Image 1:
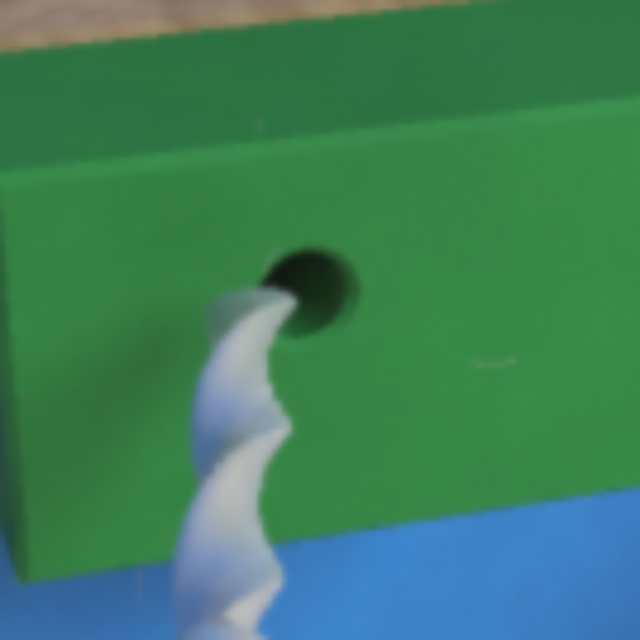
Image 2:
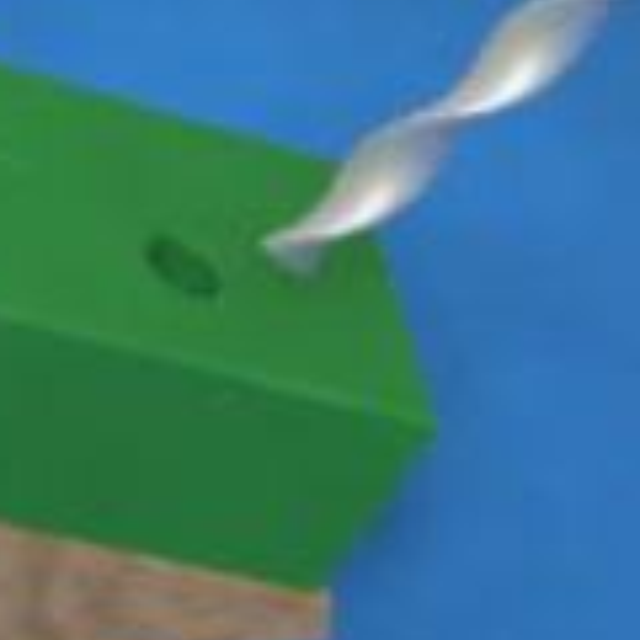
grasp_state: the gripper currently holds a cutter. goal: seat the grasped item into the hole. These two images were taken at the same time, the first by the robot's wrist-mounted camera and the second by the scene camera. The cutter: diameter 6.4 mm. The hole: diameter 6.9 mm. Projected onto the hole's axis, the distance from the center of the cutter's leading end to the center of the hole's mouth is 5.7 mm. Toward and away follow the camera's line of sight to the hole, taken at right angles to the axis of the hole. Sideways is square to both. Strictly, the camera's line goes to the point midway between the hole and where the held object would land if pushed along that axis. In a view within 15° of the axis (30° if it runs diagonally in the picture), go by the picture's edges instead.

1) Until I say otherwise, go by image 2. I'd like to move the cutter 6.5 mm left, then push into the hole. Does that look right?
No. Tilt the cutter's rear end 15° left and 10° toward the camera, pivoting on its leading end. Then make that move, and slide it straight in.
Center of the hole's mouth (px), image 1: (305, 299)
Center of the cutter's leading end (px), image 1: (249, 307)
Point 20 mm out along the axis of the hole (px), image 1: (393, 439)
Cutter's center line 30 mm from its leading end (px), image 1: (229, 562)
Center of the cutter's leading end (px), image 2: (286, 257)
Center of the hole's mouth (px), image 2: (187, 263)
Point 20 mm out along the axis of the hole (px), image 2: (302, 89)
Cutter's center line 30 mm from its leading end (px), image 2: (554, 29)
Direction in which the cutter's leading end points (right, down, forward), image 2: [-0.72, 0.63, 0.30]
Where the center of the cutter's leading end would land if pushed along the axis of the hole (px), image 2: (253, 304)
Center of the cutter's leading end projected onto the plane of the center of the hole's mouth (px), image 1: (228, 270)

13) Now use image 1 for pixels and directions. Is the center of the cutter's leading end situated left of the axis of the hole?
Yes
